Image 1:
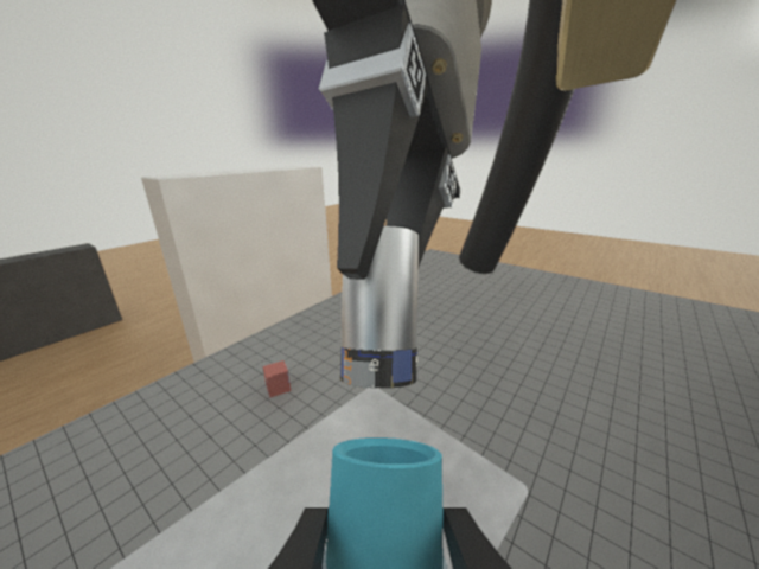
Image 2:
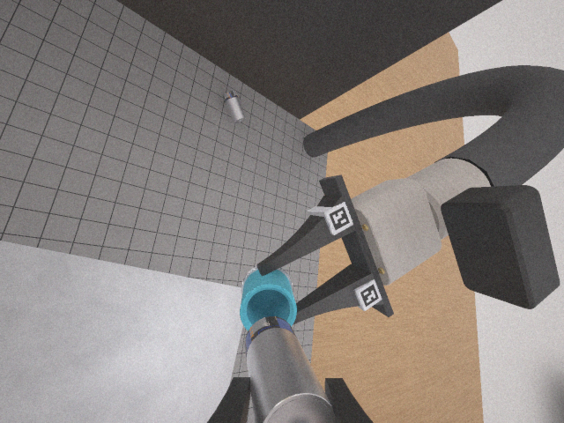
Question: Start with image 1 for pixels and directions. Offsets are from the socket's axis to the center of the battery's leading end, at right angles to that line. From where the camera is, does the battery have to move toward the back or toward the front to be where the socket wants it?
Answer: front

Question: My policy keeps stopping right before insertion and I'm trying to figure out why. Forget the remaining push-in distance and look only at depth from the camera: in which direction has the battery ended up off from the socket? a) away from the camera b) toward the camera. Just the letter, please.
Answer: a

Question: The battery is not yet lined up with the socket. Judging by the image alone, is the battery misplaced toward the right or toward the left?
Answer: Toward the left

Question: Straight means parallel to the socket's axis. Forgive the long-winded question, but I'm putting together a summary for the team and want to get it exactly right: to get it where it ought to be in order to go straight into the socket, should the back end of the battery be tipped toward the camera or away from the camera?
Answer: Away

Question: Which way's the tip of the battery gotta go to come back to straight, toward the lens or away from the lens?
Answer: Toward

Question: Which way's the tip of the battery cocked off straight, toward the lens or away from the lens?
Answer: Away
